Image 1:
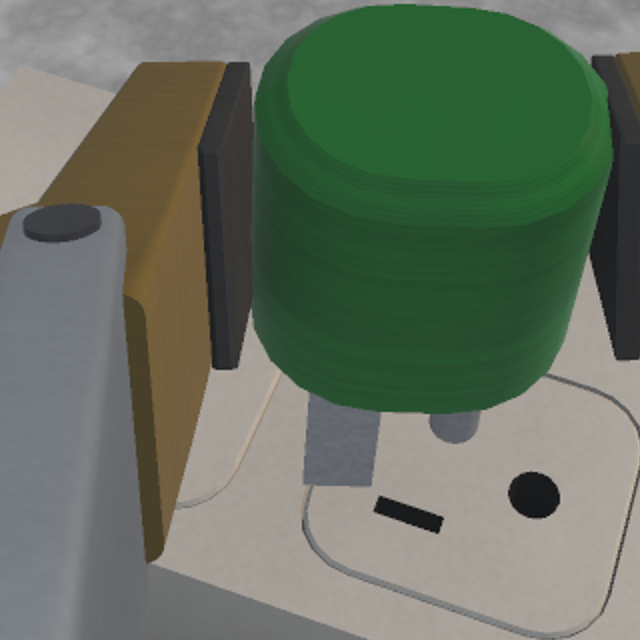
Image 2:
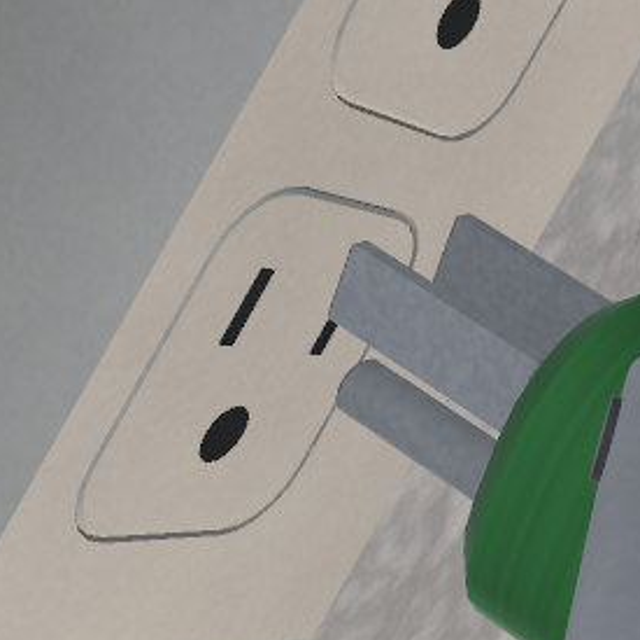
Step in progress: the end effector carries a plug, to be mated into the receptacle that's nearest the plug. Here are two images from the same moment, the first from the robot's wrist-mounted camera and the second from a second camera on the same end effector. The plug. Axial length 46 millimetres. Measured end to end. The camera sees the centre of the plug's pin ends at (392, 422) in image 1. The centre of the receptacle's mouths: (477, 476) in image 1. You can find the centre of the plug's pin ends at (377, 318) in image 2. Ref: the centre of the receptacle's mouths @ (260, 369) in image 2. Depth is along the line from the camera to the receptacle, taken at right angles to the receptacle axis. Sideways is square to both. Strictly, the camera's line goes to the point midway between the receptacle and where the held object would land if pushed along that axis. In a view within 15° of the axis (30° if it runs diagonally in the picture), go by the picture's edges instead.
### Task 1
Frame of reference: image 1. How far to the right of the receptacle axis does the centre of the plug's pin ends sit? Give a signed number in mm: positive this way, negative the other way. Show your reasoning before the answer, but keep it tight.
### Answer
Leading end at (392, 422), receptacle at (477, 476)
Gap along the axis ≈ 7.7 mm
Pushed straight in, it lands at (386, 464)
Its miss has a component of 92.0 px to the left
Scale that way ≈ 10.09 px/mm
Offset = 92.0 / 10.09 = 9.1 mm
Final answer: -9.1

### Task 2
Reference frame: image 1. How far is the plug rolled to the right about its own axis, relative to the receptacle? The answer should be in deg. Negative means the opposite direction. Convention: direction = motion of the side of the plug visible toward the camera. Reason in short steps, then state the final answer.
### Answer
Across its leading end, its midline runs from (306, 419) to (477, 425)
Matched to the receptacle, that would run from (311, 396) to (473, 449)
So it's rolled about 19° to the right
Final answer: 19
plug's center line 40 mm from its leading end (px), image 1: (432, 145)
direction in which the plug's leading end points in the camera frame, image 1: [-0.10, 0.70, 0.71]
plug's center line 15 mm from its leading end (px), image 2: (528, 418)
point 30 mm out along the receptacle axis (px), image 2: (557, 573)
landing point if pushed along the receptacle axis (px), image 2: (302, 269)
